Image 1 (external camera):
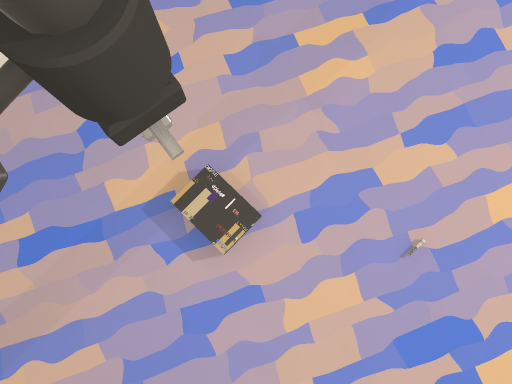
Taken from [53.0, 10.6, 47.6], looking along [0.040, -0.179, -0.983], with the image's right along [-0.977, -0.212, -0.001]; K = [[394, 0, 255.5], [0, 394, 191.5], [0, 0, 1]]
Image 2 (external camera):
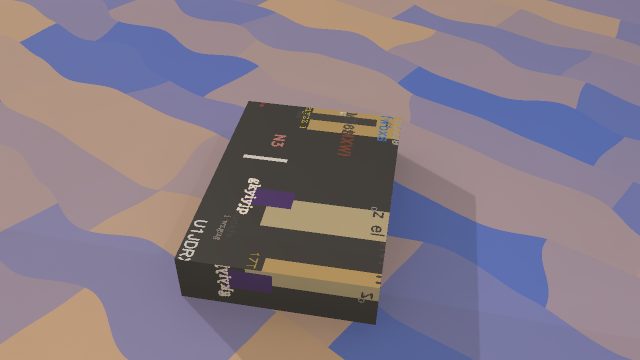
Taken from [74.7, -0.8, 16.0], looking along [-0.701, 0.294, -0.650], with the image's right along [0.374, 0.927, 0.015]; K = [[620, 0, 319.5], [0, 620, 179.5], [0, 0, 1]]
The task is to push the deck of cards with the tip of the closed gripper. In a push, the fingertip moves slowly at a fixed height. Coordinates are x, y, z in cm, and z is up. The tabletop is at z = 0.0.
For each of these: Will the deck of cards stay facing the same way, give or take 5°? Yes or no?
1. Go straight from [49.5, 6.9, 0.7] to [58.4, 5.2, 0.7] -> Yes
